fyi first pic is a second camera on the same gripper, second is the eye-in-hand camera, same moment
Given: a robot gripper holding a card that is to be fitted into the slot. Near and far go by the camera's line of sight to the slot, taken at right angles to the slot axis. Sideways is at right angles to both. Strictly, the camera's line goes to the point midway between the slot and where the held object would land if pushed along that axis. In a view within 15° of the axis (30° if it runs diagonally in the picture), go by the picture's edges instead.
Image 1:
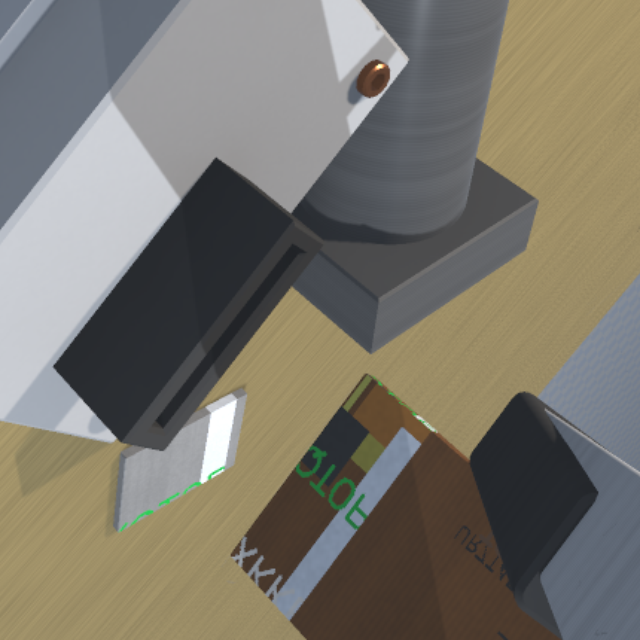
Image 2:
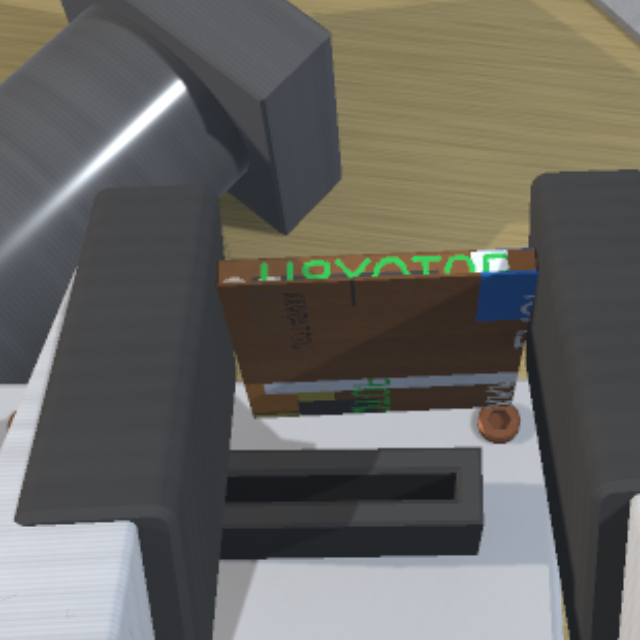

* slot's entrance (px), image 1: (228, 341)
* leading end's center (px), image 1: (301, 464)
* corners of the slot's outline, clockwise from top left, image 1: (291, 248), (302, 255), (166, 431), (152, 428)
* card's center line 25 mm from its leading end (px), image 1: (475, 635)
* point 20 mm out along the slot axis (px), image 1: (353, 458)
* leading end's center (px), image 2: (383, 402)
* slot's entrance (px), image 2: (334, 486)
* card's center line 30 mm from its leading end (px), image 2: (378, 276)
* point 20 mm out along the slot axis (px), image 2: (325, 425)
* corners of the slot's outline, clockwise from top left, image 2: (212, 475), (456, 471), (457, 497), (210, 501)
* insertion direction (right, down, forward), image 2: [-0.06, 0.46, 0.89]
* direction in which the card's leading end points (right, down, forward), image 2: [-0.06, 0.46, 0.89]
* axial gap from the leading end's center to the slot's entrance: 14.1 mm
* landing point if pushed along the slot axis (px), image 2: (384, 446)
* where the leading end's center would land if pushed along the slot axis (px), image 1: (219, 383)
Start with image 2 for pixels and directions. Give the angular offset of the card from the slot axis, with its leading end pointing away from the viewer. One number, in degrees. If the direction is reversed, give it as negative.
0
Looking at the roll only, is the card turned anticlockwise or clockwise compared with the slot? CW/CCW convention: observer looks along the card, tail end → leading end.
anticlockwise
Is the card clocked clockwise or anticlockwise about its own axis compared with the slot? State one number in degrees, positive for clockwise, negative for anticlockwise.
-2
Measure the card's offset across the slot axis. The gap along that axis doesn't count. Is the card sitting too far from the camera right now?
Yes
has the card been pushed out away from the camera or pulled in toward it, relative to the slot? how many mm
pushed out away from the camera, 3.6 mm
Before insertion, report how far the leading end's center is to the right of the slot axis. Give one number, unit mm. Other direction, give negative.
+5.4
